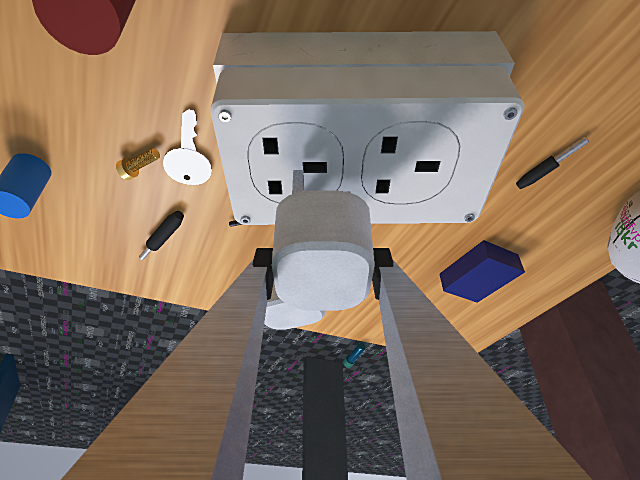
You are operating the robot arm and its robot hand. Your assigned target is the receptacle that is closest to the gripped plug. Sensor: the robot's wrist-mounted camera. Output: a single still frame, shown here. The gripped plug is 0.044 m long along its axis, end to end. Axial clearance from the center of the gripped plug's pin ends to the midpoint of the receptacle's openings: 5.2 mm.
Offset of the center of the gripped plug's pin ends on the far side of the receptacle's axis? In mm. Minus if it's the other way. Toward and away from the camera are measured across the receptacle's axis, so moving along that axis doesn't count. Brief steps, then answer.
Tip at [322, 194], receptacle at [296, 167]
Gap along the axis ≈ 5.2 mm
Pushed straight in, it lands at [322, 185]
Its miss has a component of 17.7 px away from the camera
Scale that way ≈ 1.81 px/mm
Offset = 17.7 / 1.81 = 9.8 mm
=> 9.8

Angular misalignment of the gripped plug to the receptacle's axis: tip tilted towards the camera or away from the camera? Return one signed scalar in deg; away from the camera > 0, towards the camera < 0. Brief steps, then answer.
Tip at [322, 194]
30 mm back along its center line: [322, 252]
If it were straight, that would be at [323, 250]
The difference has a component of 2.0 px away from the camera
At about 1.65 px/mm, that's 2.0 / 1.65 = 1.2 mm
Its tail end leans asin(1.2 / 30) = 2° that way, so its tip points towards the camera
=> -2
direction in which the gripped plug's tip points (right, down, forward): [0.00, -0.79, 0.61]
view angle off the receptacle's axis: 41°
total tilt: 2°
